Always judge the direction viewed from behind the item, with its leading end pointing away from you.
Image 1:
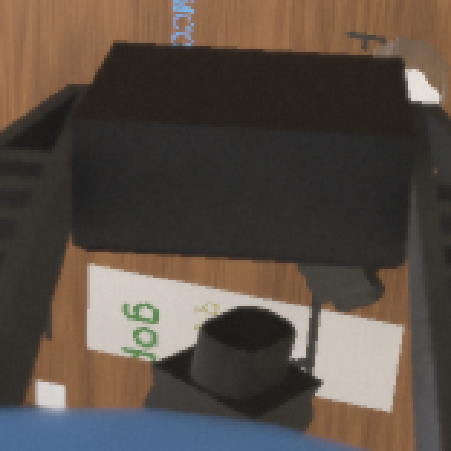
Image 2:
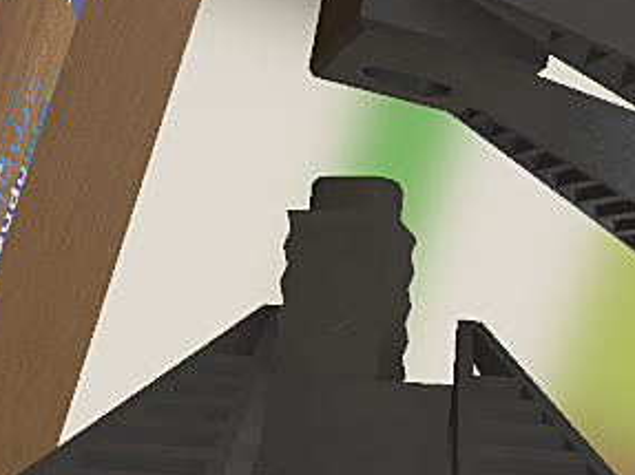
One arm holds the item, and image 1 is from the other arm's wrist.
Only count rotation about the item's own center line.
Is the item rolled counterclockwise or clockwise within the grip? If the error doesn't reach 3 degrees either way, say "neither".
Counterclockwise
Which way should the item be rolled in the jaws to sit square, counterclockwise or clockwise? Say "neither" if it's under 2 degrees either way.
Clockwise
